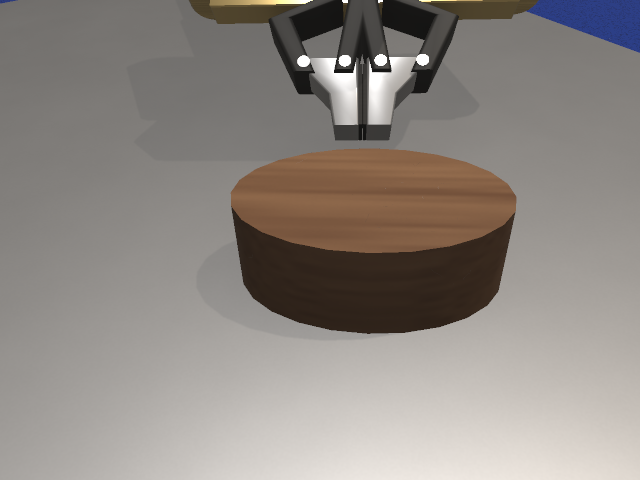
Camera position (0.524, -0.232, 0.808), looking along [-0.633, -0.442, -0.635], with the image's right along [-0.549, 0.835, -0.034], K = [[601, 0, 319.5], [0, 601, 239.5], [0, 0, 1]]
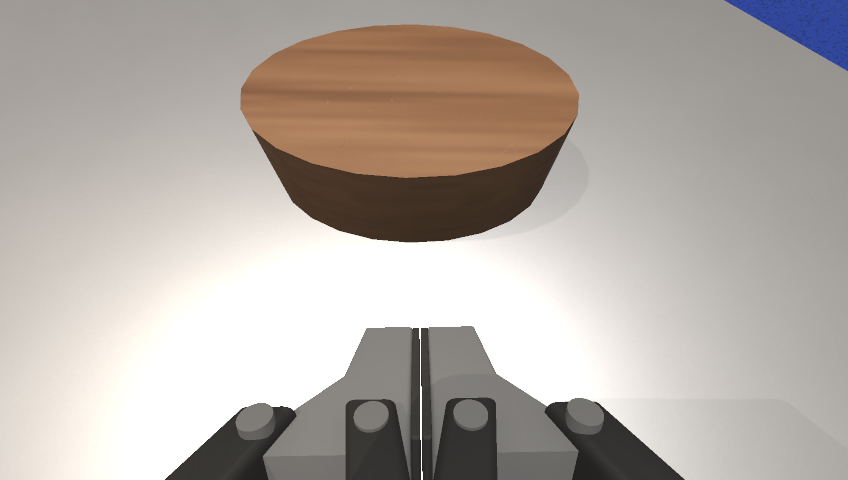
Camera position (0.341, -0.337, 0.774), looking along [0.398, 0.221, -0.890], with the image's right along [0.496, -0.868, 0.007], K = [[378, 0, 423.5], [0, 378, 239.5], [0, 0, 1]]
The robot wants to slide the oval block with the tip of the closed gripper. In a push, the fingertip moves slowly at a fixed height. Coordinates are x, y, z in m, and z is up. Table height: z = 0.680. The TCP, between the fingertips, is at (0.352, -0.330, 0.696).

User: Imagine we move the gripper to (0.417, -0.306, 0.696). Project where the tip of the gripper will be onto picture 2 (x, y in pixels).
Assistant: (462, 107)

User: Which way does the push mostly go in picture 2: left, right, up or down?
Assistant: up

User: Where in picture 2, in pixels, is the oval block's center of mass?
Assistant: (411, 135)

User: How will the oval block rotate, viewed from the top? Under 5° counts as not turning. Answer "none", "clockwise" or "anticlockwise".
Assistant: anticlockwise

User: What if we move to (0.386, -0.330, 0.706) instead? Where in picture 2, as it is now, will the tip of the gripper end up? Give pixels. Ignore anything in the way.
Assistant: (501, 205)
